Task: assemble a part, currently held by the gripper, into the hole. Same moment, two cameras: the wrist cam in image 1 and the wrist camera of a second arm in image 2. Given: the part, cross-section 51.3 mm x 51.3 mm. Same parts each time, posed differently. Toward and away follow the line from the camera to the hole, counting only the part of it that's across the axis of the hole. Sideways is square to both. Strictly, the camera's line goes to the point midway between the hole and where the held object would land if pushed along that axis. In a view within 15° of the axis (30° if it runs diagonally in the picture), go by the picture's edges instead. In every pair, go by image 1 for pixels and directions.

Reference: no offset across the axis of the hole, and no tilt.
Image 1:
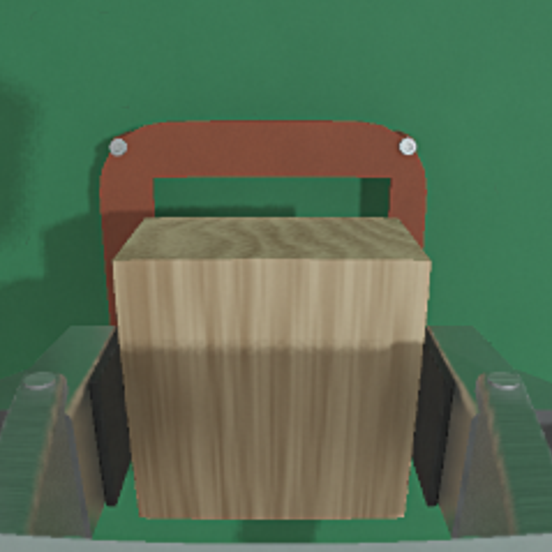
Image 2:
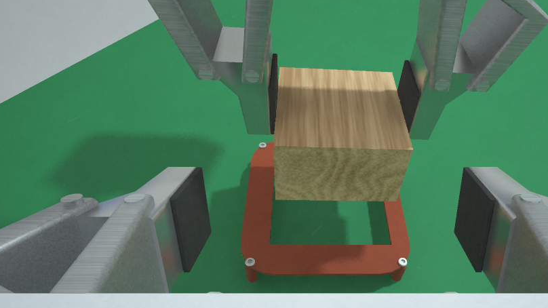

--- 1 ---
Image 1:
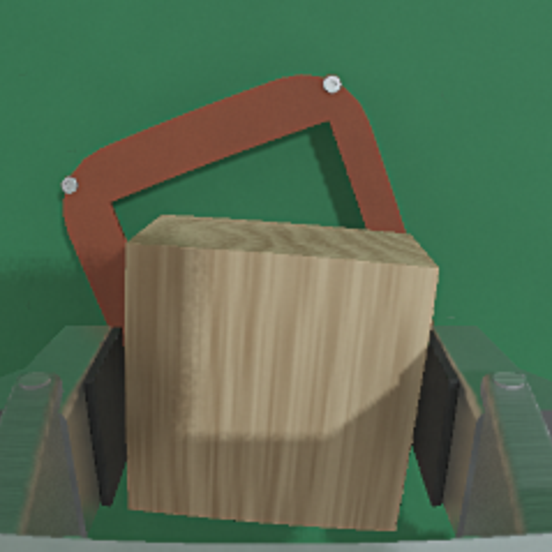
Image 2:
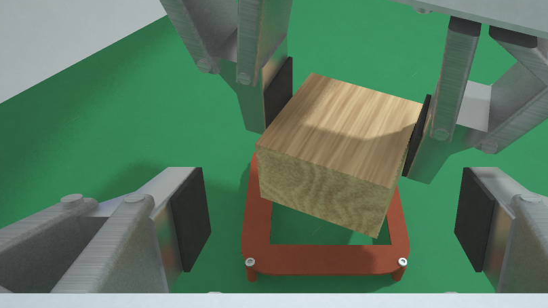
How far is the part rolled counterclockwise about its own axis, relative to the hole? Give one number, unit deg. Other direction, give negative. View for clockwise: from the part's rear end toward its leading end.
-24
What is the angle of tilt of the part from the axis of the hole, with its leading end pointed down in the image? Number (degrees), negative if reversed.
-1
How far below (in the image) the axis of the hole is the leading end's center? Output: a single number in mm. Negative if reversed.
9
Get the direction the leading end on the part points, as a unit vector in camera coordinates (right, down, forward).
[0.04, -0.34, 0.94]

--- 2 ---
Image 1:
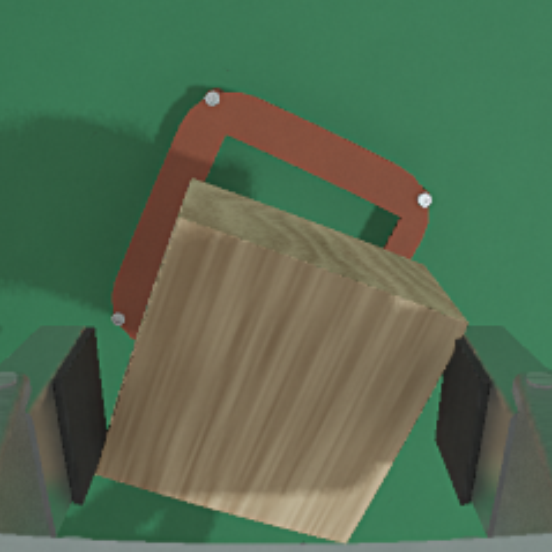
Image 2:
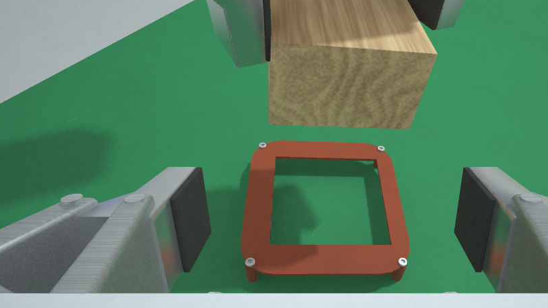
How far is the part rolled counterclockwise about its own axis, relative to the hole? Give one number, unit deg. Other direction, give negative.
4
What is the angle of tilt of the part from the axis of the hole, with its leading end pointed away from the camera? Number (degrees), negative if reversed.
-1
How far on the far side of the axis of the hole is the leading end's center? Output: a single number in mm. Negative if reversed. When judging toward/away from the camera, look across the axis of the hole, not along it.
-5
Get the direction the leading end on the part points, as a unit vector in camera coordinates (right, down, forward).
[-0.05, -0.43, 0.90]

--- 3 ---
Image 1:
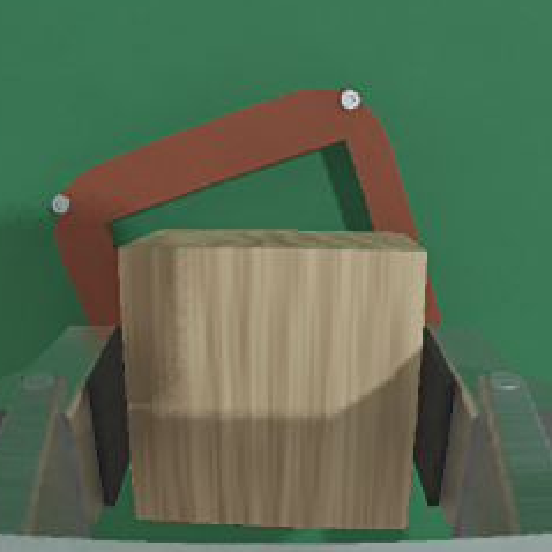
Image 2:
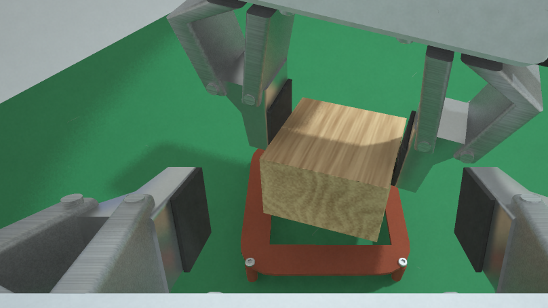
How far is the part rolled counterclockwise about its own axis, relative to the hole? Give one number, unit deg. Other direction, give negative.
-19
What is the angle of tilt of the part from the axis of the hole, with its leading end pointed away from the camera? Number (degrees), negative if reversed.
6
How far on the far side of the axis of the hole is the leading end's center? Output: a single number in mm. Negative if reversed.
7
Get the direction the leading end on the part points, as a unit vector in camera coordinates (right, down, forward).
[0.07, -0.26, 0.96]

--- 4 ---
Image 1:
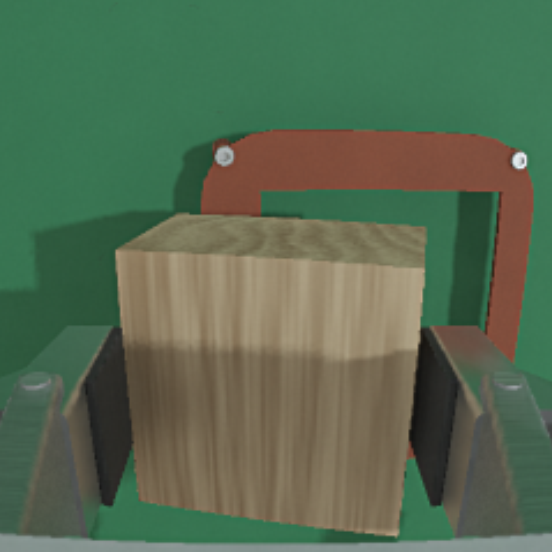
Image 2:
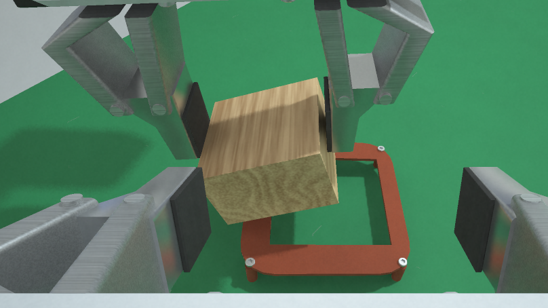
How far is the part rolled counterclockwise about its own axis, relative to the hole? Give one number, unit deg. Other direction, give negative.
0
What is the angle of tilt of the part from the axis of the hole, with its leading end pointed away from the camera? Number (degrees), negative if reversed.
10
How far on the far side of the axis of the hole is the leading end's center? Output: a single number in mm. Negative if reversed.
-11
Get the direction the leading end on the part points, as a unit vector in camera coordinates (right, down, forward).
[0.22, -0.38, 0.90]
